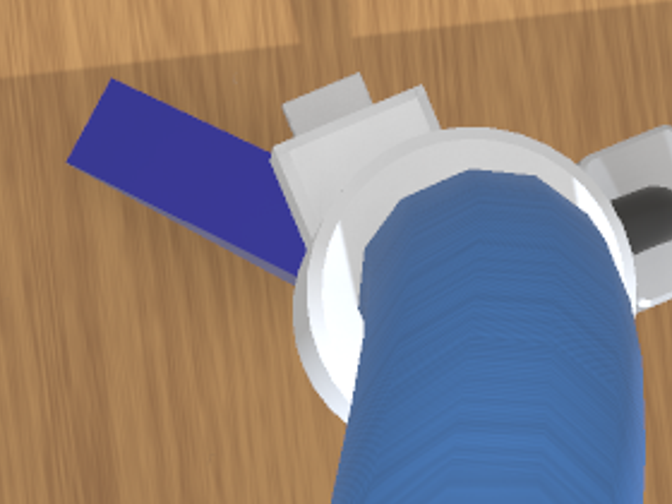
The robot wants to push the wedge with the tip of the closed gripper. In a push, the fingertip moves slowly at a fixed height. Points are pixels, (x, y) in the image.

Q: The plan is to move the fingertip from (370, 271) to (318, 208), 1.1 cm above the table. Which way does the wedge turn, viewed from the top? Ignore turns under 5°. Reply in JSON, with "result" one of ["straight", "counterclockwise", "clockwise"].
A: {"result": "counterclockwise"}
